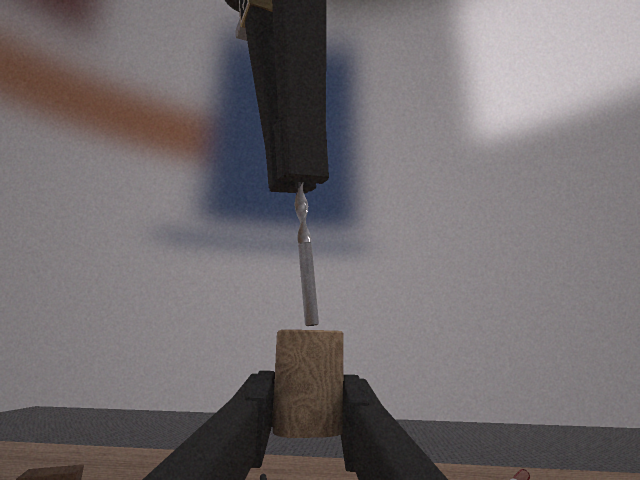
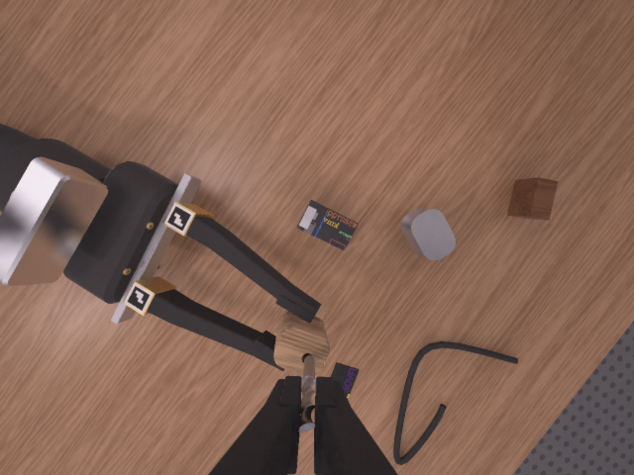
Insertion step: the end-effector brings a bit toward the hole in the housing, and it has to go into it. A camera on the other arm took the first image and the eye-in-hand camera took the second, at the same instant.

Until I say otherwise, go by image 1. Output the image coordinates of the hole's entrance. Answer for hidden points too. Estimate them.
[313, 331]
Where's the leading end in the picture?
[312, 325]
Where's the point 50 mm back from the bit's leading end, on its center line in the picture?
[301, 210]
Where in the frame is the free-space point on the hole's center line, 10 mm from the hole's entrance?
[313, 307]
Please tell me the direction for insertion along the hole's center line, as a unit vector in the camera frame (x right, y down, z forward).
[-0.02, 0.96, -0.29]
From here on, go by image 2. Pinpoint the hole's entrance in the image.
[307, 358]
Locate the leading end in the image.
[309, 360]
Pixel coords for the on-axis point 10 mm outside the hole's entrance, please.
[308, 366]
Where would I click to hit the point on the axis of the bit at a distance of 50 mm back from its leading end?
[308, 394]
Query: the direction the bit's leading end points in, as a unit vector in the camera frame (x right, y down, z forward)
[-0.03, 0.07, 1.00]
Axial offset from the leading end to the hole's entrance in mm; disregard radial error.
2.4 mm
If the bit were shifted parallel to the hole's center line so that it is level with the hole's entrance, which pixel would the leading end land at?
[309, 358]
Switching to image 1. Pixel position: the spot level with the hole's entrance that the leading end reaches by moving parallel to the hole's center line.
[311, 331]
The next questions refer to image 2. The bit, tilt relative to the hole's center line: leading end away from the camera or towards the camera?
away
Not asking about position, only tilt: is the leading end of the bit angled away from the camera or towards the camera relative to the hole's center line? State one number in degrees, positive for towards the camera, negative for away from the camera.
-10
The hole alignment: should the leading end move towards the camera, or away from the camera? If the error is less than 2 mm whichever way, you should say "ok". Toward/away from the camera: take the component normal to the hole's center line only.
ok
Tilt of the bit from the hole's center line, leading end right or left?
right
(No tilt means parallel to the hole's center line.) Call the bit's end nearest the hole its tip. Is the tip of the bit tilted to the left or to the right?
The tip is tilted to the right.
